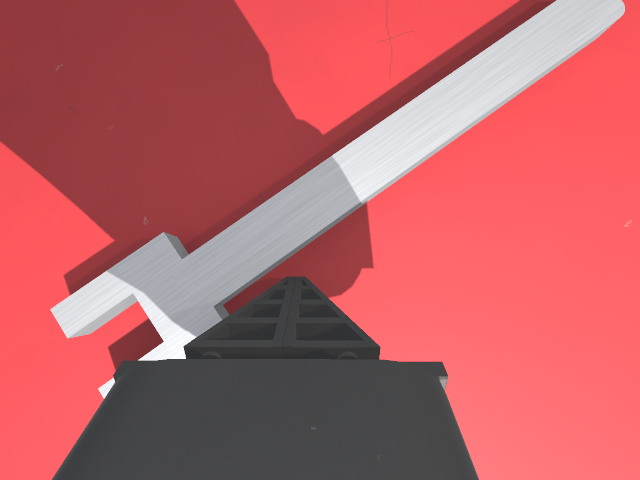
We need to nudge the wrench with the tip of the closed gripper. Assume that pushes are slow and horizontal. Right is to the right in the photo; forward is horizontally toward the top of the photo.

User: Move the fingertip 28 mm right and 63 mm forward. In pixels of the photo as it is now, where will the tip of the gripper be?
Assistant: [360, 140]

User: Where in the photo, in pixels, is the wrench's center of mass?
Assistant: [342, 185]

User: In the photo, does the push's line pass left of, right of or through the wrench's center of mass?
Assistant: Through it

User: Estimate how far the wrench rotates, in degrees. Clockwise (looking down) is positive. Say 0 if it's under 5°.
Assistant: 0

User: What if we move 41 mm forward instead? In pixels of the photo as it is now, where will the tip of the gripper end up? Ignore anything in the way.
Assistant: [297, 186]
